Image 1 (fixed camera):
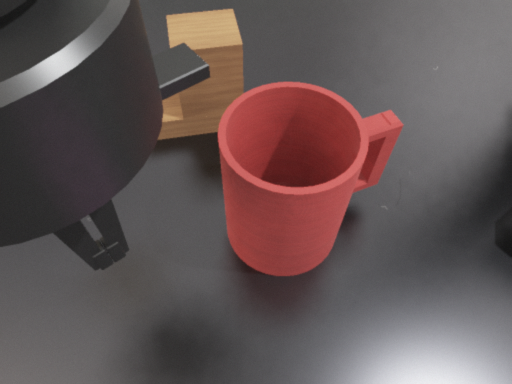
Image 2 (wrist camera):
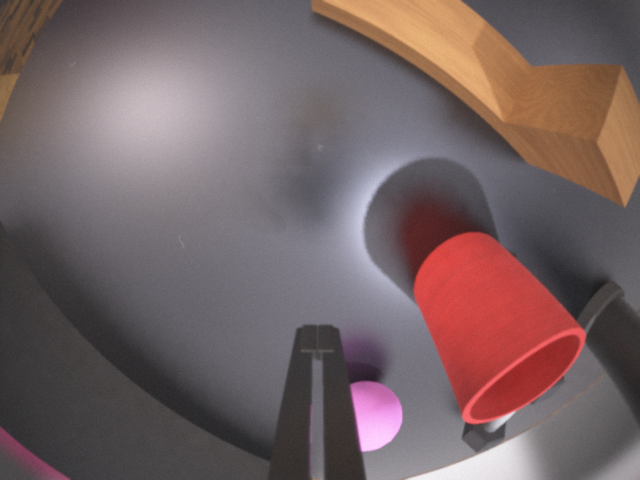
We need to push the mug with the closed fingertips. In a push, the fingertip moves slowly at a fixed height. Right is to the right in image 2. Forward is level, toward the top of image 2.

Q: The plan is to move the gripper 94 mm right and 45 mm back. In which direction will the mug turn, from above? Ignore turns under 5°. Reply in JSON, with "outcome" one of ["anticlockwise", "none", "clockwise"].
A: {"outcome": "anticlockwise"}
